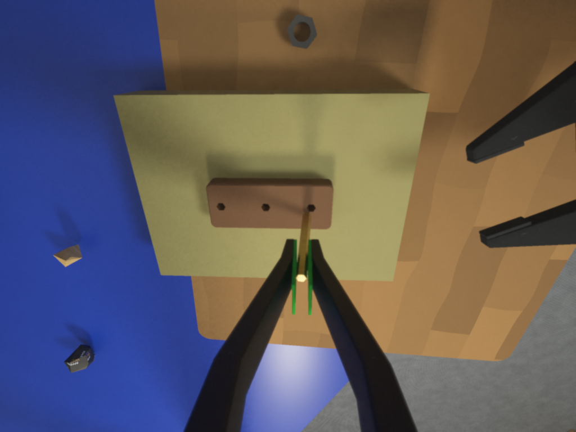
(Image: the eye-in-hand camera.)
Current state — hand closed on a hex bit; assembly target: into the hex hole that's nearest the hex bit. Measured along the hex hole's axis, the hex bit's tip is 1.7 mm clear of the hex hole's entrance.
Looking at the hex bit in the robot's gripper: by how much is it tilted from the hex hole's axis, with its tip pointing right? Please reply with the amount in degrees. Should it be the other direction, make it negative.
+3
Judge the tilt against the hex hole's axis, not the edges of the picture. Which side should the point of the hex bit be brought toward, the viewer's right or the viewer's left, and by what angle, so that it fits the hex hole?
The viewer's left, 3°
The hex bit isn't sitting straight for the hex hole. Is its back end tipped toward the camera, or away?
Away
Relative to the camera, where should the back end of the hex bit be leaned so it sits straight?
Toward the camera
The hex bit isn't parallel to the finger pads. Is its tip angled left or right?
Right
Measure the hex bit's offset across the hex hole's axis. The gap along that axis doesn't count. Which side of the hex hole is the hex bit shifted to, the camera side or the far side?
The far side, 4 mm.
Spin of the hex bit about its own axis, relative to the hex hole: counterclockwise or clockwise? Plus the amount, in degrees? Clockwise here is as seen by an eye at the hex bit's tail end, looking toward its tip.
Unclear from this view: somewhere between 17 deg clockwise and 13 deg counterclockwise. A closer look or another angle would help.
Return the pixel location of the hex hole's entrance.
(311, 208)
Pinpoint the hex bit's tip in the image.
(307, 215)
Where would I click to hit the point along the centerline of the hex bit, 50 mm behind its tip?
(302, 268)
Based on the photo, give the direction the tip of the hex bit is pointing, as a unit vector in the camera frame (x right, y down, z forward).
[0.10, -0.55, 0.83]
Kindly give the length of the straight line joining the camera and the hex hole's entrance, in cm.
19.4 cm
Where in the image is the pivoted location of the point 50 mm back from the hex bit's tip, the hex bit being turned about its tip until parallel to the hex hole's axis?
(307, 260)
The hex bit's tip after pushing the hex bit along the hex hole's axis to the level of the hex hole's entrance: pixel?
(307, 213)
